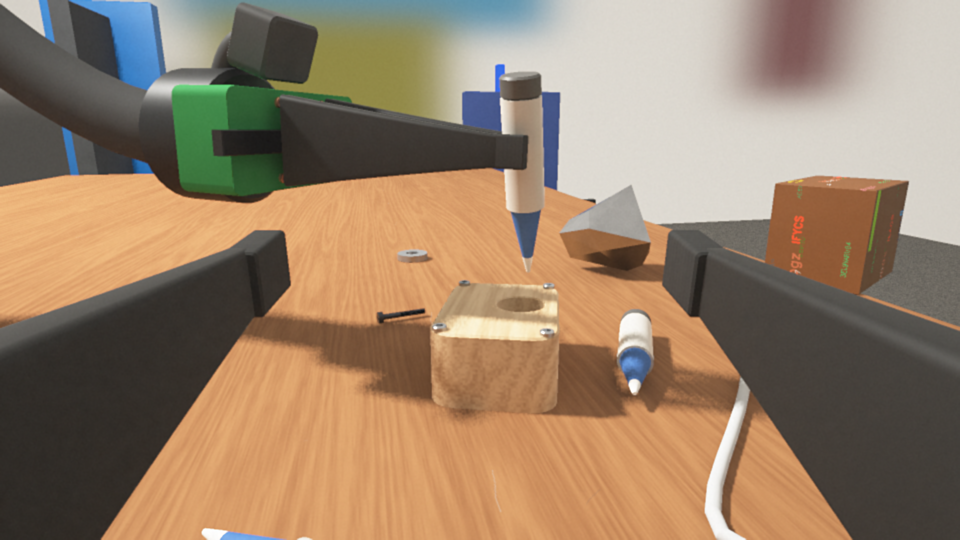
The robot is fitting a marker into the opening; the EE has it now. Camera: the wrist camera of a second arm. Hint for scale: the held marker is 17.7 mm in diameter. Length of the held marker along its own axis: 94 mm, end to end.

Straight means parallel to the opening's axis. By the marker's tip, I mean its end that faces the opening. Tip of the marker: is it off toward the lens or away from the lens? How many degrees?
Away from the lens, 13°
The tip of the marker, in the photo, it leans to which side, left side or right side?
right
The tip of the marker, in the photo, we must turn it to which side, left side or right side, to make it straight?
left
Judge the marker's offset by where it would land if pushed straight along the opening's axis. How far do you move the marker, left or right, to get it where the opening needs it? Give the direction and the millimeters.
3.6 mm left
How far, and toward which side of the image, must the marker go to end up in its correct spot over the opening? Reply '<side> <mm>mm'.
left 3.6mm
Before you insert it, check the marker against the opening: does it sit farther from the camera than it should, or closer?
Closer
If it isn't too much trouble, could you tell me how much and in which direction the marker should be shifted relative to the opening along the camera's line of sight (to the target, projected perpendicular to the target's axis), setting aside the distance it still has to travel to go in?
5.5 mm away from the camera
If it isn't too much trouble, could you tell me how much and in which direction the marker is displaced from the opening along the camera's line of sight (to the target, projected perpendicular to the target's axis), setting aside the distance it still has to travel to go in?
5.5 mm toward the camera
